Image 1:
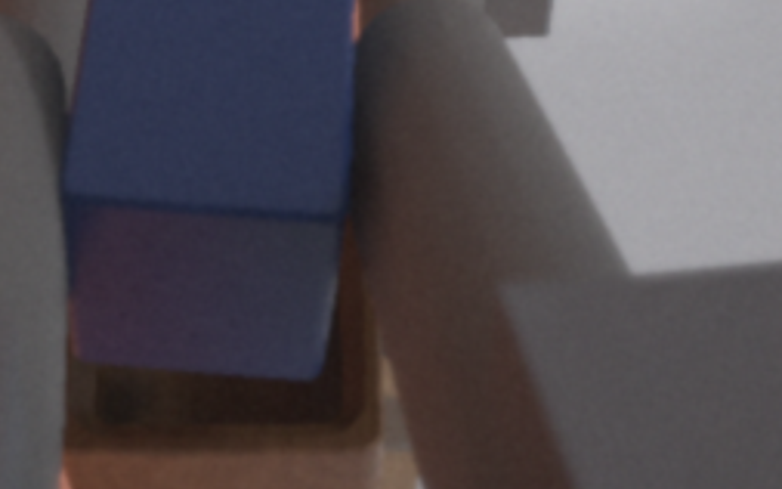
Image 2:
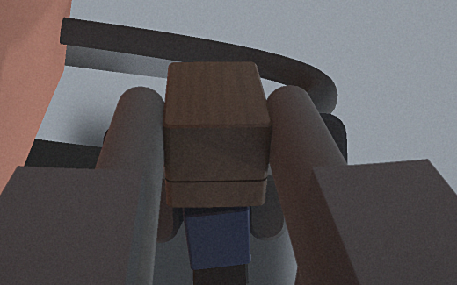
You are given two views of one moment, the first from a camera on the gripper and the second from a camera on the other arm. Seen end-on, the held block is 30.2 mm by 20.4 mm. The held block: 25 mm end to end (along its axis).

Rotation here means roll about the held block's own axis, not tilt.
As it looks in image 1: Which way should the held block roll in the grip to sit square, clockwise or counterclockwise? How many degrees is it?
Counterclockwise, 7.8°
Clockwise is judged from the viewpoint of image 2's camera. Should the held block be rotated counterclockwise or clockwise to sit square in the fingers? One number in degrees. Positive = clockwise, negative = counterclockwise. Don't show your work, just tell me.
7.8
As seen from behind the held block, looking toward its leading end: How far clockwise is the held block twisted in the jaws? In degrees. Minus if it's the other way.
7.8
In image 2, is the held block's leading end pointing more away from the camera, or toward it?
Toward
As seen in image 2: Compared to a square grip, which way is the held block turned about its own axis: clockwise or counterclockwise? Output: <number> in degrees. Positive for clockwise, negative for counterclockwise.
-7.8
